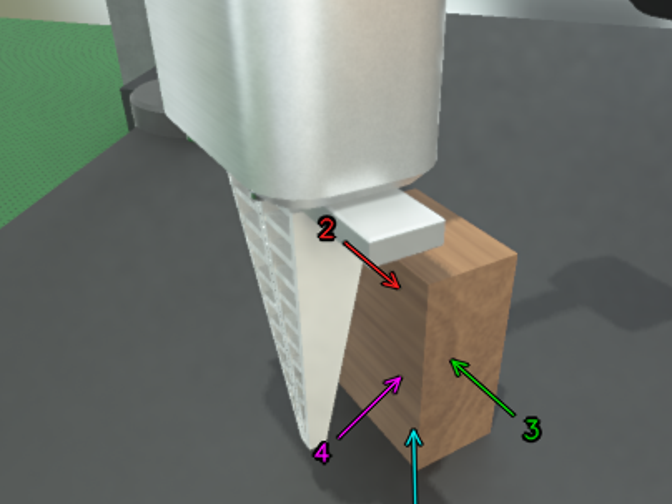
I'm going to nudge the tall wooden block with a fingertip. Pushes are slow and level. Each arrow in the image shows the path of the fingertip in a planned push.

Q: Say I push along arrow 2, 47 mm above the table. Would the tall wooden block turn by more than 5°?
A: No.
